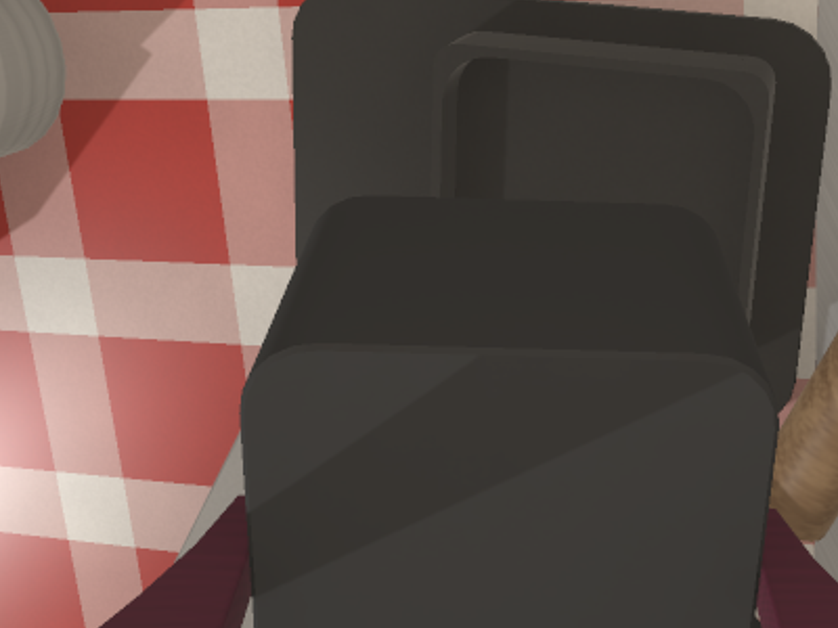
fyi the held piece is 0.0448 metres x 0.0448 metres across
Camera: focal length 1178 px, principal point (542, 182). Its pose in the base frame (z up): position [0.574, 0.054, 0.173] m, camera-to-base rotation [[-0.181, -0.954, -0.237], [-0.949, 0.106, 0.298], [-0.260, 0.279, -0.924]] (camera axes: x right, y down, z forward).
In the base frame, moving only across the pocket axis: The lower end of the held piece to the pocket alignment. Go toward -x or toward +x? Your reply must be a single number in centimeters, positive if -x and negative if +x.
-0.50
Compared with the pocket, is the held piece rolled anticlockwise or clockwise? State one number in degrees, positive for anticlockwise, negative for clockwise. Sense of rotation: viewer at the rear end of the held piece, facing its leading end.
0
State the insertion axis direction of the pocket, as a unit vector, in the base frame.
[0.00, 0.00, -1.00]
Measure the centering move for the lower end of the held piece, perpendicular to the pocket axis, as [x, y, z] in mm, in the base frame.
[5.0, 0.4, 0.0]
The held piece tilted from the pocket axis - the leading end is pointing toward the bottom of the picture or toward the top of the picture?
Up
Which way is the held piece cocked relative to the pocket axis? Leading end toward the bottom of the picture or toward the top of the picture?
Up
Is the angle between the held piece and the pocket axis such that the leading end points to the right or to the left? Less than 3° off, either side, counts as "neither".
Left
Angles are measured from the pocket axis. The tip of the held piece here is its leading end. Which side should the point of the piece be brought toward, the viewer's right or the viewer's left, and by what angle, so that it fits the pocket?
The viewer's right, 15°
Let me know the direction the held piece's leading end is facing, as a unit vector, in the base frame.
[0.13, 0.25, -0.96]
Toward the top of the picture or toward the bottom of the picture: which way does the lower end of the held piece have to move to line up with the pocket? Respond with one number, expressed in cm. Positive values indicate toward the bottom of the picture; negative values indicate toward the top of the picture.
-0.49
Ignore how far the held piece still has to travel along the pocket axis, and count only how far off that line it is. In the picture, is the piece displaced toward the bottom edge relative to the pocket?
Yes
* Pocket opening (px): (587, 220)
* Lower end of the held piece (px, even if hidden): (511, 381)
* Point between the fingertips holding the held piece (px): (507, 518)
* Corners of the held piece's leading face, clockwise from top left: (310, 195), (723, 208), (689, 544), (323, 535)
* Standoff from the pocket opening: 4.34 cm
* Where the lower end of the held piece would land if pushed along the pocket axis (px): (595, 252)
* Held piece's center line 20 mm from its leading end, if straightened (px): (453, 470)
